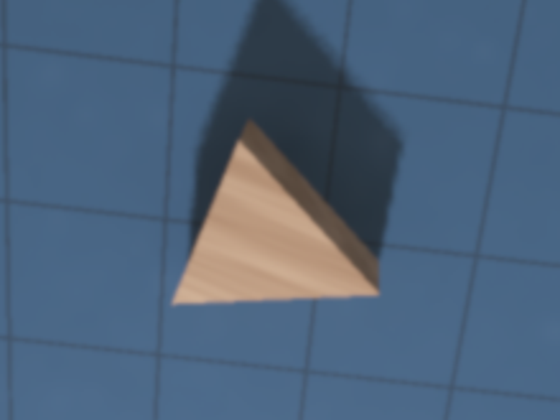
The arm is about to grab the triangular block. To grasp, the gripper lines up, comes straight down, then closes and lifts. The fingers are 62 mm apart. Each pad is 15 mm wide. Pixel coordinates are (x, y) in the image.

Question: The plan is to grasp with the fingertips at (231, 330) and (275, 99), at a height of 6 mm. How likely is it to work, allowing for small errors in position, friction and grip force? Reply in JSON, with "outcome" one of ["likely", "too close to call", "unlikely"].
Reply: {"outcome": "likely"}
